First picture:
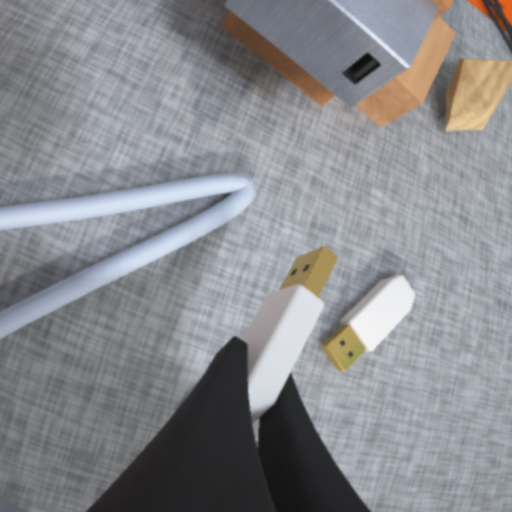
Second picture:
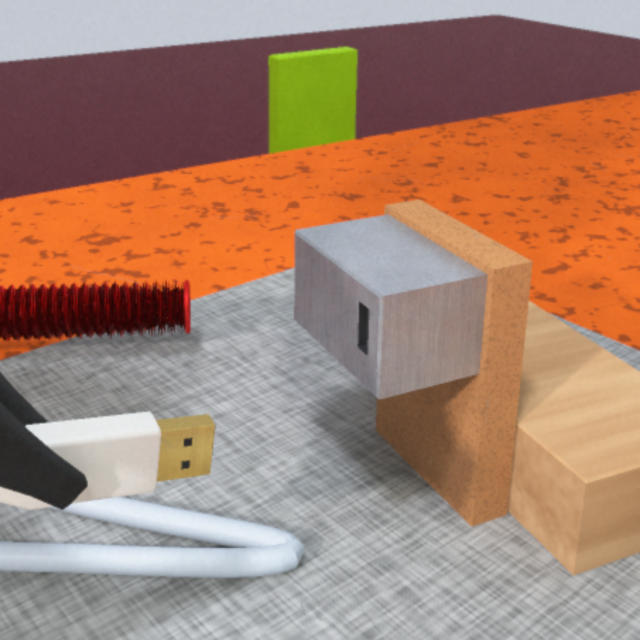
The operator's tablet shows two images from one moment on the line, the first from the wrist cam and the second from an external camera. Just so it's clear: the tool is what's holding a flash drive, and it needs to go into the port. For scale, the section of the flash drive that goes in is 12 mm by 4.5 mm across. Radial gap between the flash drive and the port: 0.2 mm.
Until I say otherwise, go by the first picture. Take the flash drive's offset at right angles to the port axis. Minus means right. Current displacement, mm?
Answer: -13.0 mm
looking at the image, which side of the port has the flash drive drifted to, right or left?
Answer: right
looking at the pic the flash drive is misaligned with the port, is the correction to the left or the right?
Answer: to the left
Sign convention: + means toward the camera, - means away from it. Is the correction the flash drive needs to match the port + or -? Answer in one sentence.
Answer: The correction is +.
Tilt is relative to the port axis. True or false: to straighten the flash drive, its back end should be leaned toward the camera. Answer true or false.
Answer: false
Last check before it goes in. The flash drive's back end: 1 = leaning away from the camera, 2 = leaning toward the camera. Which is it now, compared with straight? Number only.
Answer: 2
